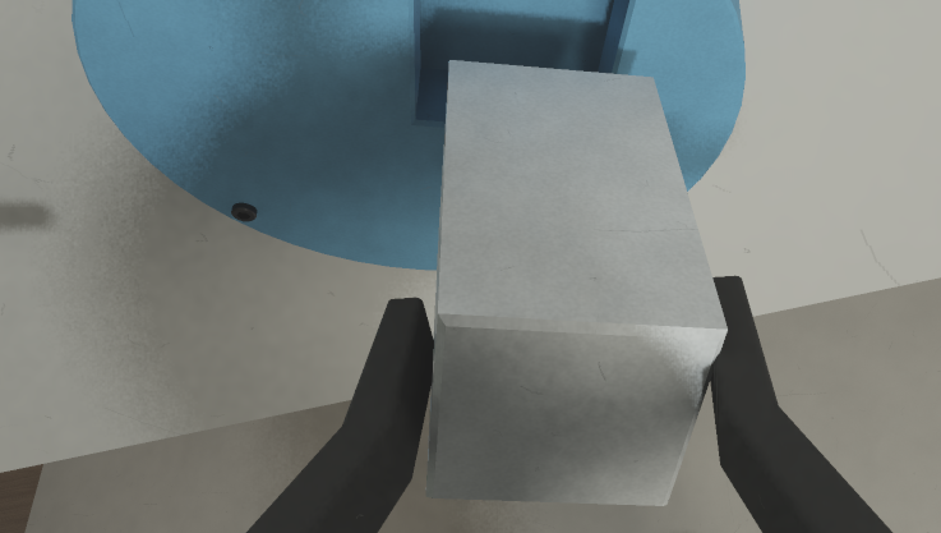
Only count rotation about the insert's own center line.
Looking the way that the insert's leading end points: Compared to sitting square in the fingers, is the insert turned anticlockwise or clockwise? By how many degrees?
14.6° clockwise
